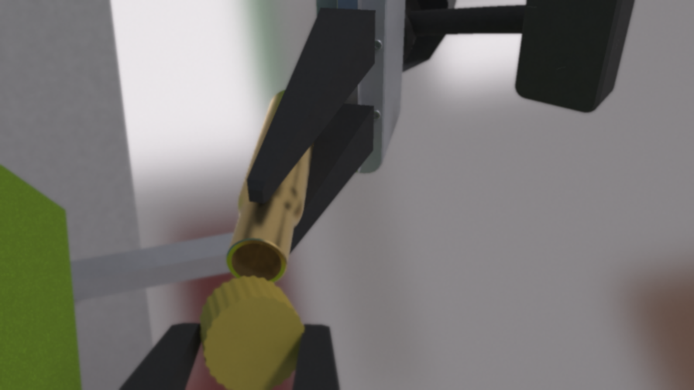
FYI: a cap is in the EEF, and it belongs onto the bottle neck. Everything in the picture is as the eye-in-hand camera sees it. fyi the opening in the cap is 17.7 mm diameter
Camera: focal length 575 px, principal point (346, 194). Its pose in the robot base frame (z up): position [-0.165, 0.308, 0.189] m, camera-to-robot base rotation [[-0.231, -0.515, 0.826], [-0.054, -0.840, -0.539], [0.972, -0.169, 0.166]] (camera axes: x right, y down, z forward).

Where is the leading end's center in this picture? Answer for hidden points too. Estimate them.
(246, 320)
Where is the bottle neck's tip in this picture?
(256, 263)
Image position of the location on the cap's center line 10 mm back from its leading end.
(252, 334)
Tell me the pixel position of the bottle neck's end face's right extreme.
(286, 269)
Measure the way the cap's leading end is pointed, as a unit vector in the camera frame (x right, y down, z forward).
[-0.30, -0.15, 0.94]
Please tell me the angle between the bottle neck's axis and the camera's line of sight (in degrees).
41°
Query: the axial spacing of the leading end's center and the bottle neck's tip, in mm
16 mm
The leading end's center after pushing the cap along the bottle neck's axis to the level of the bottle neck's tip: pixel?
(256, 278)
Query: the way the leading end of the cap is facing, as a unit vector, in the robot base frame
[0.92, -0.37, -0.11]
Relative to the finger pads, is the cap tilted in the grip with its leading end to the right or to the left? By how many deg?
Left, 19°
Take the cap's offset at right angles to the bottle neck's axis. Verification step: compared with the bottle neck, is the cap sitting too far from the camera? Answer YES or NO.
YES
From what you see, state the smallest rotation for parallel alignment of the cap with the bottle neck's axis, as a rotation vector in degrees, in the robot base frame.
[-6, -20, 22]
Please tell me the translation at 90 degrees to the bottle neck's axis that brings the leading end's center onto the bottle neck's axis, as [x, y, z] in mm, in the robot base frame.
[-0.2, 5.5, 0.8]
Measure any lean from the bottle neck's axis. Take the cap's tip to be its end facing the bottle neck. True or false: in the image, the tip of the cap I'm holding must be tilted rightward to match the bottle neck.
True
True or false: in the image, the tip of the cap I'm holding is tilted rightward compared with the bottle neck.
False
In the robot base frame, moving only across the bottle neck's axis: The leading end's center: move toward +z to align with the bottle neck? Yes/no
Yes
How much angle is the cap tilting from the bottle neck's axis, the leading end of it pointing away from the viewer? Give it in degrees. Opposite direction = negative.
28
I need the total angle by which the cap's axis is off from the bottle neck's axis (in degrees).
30°
